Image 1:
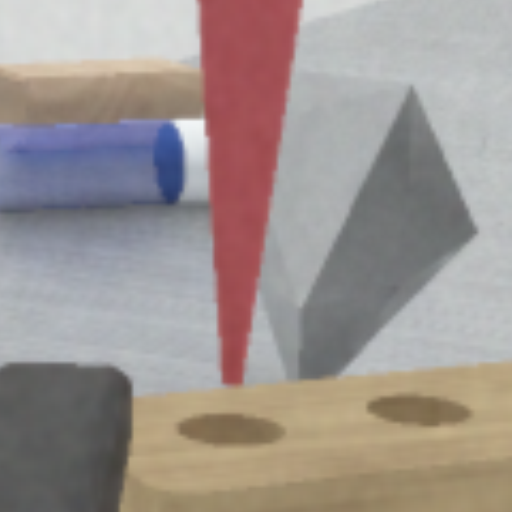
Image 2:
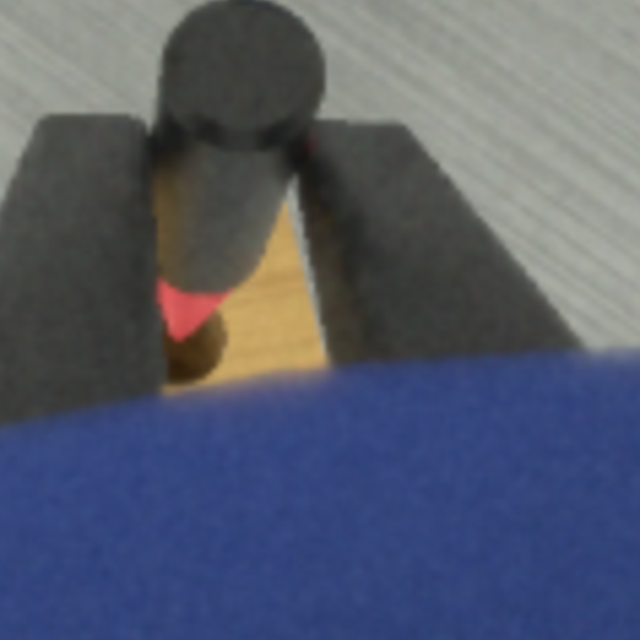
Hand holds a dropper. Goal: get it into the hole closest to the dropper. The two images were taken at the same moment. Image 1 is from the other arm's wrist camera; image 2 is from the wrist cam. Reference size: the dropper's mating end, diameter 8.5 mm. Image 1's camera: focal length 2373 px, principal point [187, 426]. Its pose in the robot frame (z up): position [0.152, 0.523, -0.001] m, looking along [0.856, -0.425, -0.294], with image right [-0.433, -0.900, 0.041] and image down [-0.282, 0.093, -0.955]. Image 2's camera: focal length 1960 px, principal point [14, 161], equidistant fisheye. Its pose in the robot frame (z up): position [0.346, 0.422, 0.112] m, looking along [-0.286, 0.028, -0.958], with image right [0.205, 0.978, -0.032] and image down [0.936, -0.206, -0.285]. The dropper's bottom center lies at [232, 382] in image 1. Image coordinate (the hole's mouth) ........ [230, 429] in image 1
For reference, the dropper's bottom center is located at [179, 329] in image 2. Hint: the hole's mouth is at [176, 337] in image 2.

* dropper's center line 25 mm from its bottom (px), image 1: [246, 72]
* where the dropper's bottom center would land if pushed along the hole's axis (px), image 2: [177, 338]
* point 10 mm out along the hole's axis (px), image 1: [236, 310]
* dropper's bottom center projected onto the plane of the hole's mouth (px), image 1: [229, 429]
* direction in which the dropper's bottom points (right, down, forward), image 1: [-0.04, 0.96, 0.29]
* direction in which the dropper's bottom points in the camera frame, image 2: [0.03, 0.28, 0.96]

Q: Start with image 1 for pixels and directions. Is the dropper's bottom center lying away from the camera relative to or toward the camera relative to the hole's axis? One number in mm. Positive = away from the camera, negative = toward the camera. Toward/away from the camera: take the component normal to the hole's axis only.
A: 0.1
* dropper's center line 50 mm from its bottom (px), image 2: [220, 166]

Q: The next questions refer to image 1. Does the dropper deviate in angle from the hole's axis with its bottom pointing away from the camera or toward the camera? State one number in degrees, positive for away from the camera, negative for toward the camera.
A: 0
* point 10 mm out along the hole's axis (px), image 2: [182, 313]
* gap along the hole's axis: 3.9 mm
